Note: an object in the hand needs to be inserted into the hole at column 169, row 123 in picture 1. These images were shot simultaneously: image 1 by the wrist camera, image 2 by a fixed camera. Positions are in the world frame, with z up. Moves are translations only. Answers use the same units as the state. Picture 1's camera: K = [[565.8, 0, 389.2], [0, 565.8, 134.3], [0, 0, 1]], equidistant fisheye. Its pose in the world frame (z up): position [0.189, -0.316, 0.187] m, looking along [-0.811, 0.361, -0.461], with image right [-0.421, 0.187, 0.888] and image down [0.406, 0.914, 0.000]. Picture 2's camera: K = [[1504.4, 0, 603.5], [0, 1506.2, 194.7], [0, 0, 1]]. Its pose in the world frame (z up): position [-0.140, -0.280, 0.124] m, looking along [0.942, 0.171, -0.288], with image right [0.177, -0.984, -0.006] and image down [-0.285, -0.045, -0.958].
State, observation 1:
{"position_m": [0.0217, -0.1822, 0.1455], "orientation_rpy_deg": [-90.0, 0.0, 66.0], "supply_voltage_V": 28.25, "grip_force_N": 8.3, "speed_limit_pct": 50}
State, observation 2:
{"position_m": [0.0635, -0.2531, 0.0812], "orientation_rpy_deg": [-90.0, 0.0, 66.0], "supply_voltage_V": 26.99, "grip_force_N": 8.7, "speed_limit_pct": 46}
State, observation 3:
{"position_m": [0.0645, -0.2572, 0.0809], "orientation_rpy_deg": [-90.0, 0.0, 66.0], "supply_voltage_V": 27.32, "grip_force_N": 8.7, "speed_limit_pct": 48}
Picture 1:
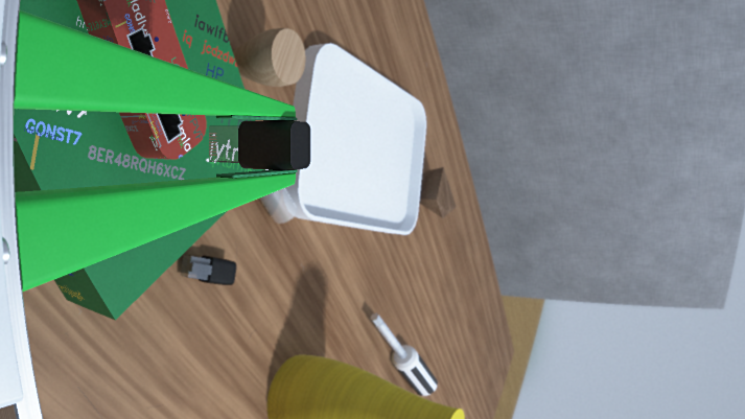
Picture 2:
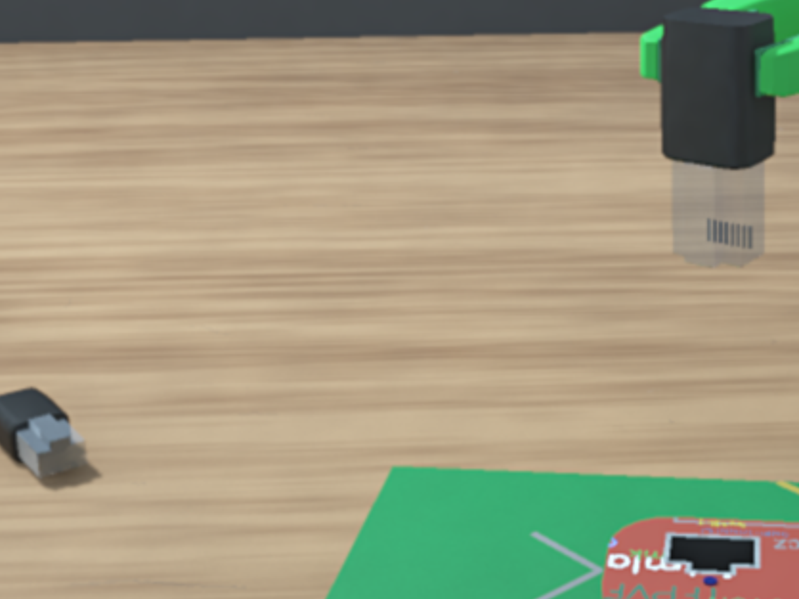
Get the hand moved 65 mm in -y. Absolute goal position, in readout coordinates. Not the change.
[0.0645, -0.3222, 0.0809]
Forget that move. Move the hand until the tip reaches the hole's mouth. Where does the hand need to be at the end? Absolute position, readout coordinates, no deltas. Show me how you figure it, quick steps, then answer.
Now at [0.0645, -0.2572, 0.0809]
Move by [-0.0153, -0.0013, -0.0397]
x: 0.0645 - 0.0153 = 0.0492
y: -0.2572 - 0.0013 = -0.2585
z: 0.0809 - 0.0397 = 0.0412
=> [0.0492, -0.2585, 0.0412]
